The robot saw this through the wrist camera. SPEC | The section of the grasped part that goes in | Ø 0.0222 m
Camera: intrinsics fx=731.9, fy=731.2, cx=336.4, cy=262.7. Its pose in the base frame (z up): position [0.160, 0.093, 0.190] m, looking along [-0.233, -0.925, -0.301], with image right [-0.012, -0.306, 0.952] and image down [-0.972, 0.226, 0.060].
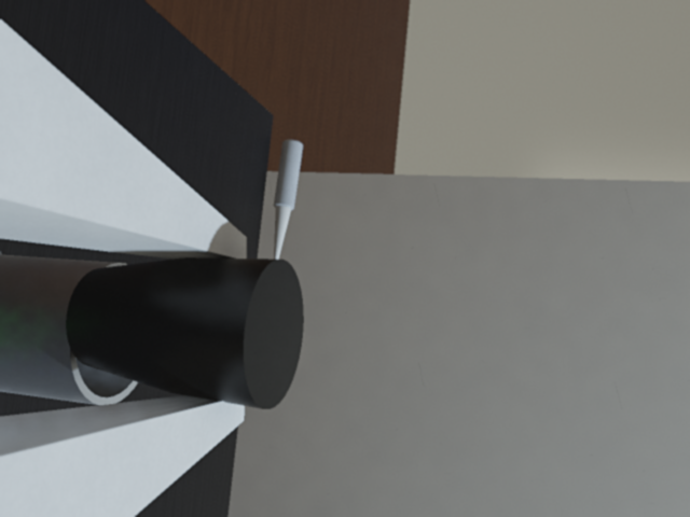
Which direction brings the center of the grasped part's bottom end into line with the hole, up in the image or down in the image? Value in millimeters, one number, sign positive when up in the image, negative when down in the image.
-2.6
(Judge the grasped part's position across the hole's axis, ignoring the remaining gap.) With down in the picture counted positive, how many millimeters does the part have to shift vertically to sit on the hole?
2.6 mm
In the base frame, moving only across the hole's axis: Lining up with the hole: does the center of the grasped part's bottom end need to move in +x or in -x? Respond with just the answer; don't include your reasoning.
-x
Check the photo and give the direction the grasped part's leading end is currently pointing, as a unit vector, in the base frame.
[-0.01, -0.01, -1.00]
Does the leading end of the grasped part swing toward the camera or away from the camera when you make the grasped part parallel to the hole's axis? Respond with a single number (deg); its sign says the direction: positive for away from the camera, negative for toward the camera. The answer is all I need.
-1
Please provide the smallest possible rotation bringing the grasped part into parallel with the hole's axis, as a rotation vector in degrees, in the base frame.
[1, 0, 0]
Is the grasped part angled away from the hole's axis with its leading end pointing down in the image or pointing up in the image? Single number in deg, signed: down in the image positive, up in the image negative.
0
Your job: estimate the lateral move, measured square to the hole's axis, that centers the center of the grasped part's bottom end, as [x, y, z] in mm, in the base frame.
[-4.6, -4.8, 0.0]
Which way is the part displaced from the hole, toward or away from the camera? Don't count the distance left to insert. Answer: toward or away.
toward
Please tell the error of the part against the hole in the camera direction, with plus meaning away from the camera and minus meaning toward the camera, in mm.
-6.2 mm
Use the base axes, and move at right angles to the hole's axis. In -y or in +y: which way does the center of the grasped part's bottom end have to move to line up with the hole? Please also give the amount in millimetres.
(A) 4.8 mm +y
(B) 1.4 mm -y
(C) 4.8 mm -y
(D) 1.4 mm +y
C
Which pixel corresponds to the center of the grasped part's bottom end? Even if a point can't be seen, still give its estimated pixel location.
(98,317)
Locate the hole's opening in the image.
(116,333)
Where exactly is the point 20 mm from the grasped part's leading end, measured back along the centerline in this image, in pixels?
(202,326)
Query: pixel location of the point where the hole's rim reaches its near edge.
(76,330)
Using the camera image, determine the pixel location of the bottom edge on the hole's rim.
(107,397)
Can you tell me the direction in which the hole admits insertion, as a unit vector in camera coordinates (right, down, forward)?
[-0.95, -0.06, 0.30]
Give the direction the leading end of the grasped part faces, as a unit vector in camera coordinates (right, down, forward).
[-0.95, -0.06, 0.32]
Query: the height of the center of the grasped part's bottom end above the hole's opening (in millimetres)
0.3 mm
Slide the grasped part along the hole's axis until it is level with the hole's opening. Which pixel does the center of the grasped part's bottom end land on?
(97,316)
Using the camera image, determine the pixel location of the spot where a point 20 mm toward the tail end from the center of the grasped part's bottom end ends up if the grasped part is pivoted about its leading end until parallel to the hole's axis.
(203,327)
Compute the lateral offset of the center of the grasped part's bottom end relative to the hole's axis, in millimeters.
6.7 mm
